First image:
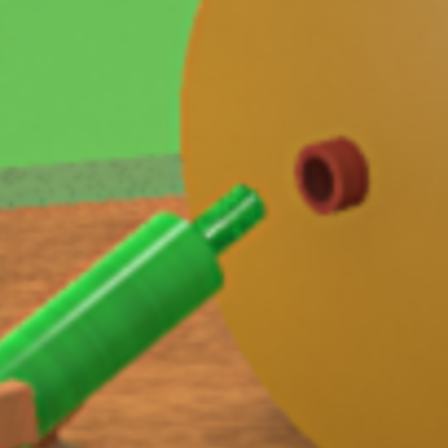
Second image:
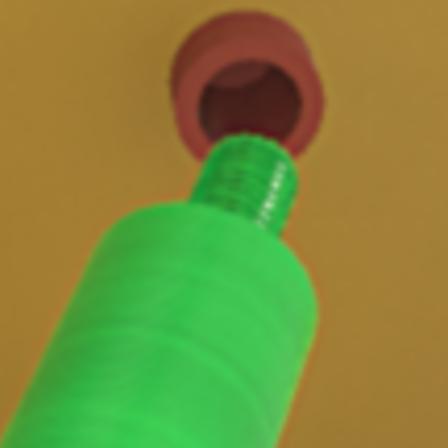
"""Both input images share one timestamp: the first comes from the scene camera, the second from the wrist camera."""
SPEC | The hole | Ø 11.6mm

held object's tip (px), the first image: (251, 201)
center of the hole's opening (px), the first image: (318, 179)
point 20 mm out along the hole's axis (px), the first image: (249, 198)
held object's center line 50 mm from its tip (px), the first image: (92, 331)
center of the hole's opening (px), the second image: (249, 108)
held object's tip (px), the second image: (252, 174)
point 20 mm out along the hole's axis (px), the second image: (270, 186)
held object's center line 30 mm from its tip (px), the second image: (173, 364)
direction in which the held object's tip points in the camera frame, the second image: [0.31, -0.64, 0.70]
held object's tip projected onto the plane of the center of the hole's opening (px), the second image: (233, 103)
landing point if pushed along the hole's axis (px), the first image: (314, 184)
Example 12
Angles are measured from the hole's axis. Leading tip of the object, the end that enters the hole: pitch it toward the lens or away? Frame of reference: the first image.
Away
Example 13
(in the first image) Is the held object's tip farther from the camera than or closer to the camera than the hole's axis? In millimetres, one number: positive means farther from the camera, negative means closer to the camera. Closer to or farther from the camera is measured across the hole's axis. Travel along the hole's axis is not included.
2
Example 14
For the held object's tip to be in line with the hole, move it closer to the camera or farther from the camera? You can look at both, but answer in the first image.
closer
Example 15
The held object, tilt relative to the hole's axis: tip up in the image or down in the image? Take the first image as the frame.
up
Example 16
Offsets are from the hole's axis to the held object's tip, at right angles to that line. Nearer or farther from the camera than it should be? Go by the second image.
nearer
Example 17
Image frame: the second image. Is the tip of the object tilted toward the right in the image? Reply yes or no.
yes
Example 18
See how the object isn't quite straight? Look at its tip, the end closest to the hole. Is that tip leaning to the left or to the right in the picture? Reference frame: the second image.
Right
